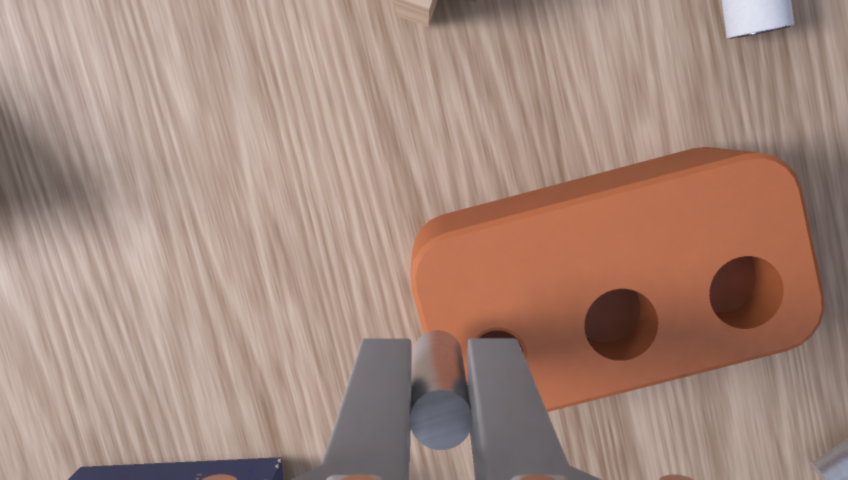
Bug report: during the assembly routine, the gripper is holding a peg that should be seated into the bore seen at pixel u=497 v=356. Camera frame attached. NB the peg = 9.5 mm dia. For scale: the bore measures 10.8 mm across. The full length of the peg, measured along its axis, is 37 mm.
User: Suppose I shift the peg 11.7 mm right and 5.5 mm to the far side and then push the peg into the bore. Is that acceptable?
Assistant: Yes. It's already straight, so go ahead.
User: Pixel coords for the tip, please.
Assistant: (437, 354)
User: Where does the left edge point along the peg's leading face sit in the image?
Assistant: (413, 358)
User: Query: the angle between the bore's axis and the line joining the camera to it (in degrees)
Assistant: 16°
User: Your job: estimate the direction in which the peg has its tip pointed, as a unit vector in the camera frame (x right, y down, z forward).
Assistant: [0.00, -0.14, 0.99]
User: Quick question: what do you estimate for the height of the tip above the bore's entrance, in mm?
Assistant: 9.9 mm
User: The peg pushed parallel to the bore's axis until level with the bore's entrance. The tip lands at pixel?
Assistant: (436, 341)
